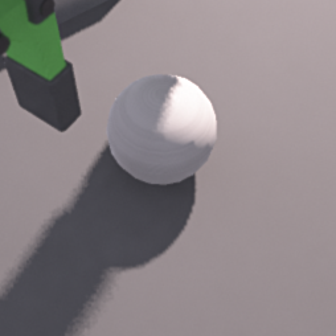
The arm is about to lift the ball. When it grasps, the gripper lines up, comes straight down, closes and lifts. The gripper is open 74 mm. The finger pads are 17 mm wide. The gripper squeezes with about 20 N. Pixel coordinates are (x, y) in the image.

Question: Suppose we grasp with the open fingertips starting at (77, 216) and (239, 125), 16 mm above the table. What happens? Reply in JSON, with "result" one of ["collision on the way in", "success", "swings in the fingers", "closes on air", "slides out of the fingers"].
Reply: {"result": "success"}
